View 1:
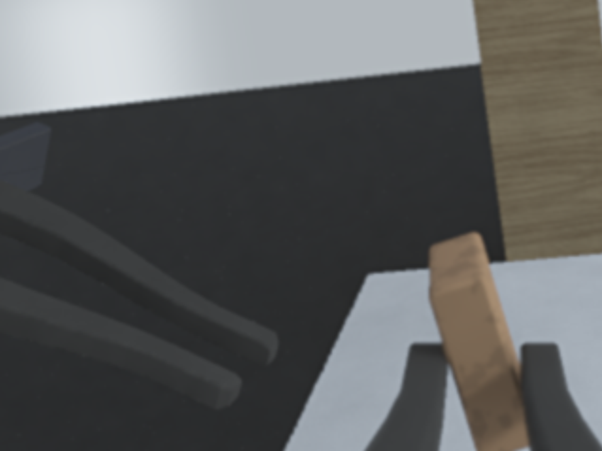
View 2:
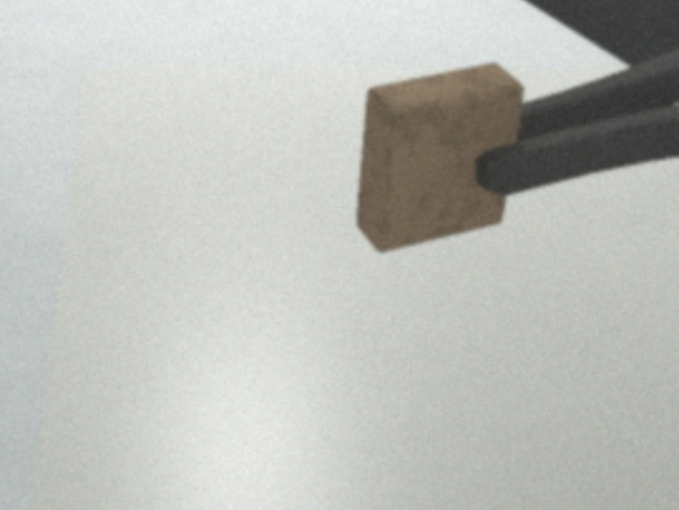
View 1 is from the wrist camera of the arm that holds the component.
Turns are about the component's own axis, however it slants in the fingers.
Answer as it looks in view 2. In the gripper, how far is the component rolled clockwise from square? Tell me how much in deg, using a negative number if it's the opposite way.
+17
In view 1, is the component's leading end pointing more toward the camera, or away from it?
Away
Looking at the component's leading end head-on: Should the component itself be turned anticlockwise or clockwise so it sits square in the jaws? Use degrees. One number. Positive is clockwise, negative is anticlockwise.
-17
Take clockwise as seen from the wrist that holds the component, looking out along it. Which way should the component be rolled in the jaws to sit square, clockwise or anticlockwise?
Clockwise
